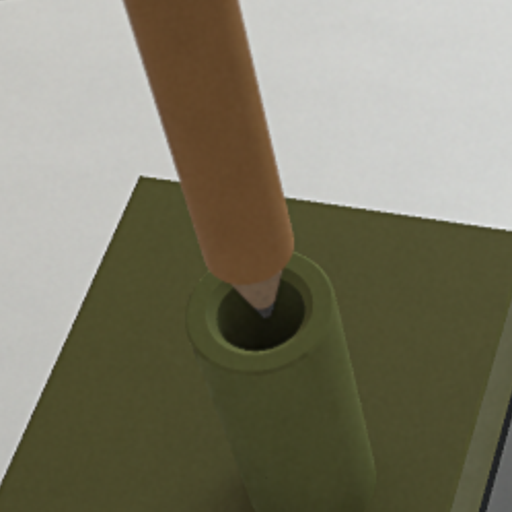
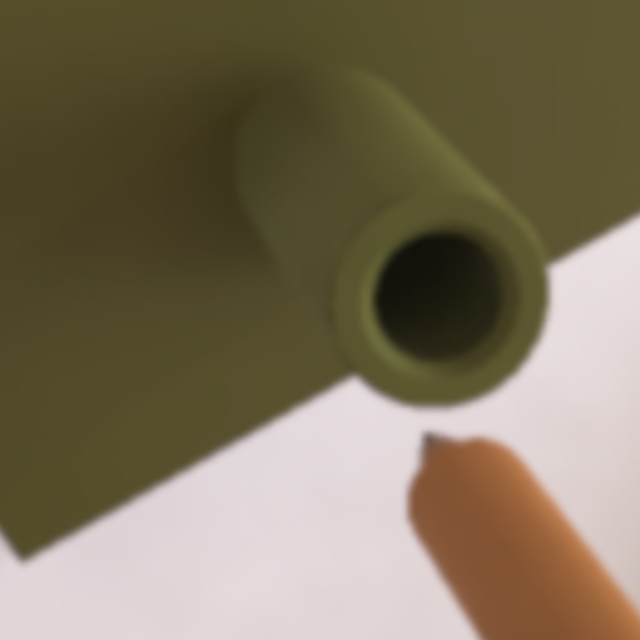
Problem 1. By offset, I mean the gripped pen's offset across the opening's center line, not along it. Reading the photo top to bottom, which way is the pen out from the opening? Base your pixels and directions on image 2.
Toward the bottom

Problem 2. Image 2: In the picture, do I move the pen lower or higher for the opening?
Move it higher in the picture.

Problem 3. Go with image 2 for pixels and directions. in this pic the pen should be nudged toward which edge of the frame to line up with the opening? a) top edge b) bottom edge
a

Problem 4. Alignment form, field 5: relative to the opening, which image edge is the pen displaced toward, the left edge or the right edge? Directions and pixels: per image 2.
Left edge

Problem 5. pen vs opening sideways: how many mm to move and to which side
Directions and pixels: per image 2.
4.1 mm, right
